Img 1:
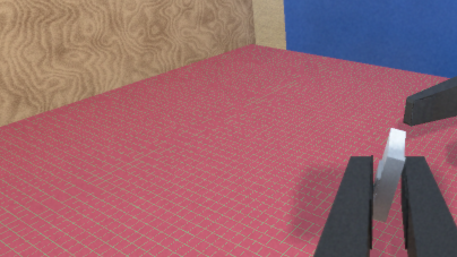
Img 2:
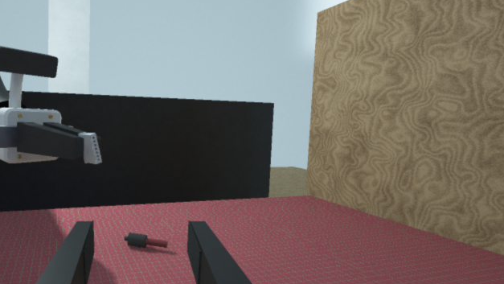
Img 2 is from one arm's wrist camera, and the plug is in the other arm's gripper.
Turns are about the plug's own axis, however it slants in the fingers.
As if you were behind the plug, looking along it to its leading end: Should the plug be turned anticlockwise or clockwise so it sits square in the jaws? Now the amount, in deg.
14° anticlockwise
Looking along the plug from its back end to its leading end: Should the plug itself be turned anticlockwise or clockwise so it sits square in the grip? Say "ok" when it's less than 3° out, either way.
anticlockwise
